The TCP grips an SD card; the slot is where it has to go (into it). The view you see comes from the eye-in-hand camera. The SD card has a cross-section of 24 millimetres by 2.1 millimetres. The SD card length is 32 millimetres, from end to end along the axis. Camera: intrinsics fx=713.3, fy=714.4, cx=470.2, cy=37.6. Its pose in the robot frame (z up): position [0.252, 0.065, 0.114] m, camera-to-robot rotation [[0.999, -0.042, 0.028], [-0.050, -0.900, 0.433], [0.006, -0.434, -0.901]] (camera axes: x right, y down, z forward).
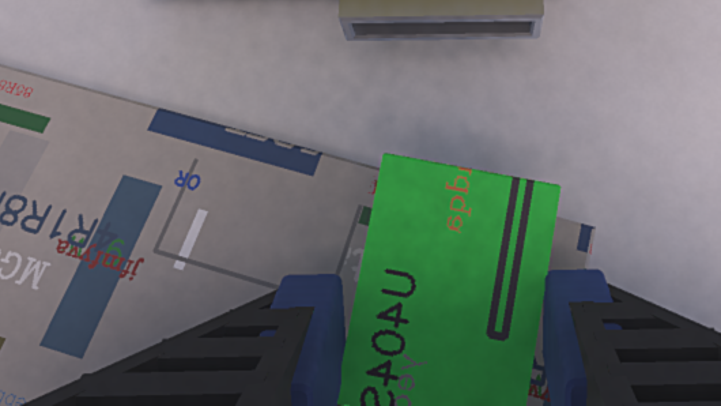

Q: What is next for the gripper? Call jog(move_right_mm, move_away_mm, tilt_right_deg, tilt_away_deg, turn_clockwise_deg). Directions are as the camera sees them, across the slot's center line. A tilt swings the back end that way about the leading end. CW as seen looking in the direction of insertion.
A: jog(-3.9, 0.3, 11, -18, 0)

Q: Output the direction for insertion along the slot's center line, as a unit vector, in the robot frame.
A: [0.03, 1.00, 0.00]

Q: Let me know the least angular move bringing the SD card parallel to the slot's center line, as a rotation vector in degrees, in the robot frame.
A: [-17, 1, 11]

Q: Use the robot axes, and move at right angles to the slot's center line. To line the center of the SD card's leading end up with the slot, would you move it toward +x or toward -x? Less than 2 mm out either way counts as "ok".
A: -x

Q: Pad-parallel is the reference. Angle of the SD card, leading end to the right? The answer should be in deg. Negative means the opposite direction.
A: +11.1

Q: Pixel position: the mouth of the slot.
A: (442, 29)

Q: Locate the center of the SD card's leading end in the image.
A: (471, 168)

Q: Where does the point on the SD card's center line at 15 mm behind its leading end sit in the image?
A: (451, 283)

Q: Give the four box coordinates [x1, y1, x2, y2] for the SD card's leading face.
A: [383, 152, 561, 185]

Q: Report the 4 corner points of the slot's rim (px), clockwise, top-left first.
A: (350, 24), (532, 22), (530, 35), (355, 37)

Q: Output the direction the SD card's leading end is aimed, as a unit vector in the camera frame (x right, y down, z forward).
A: [0.18, -0.97, 0.14]

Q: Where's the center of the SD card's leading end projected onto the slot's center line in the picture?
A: (442, 169)

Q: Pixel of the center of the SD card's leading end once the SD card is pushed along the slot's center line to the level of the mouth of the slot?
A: (469, 28)
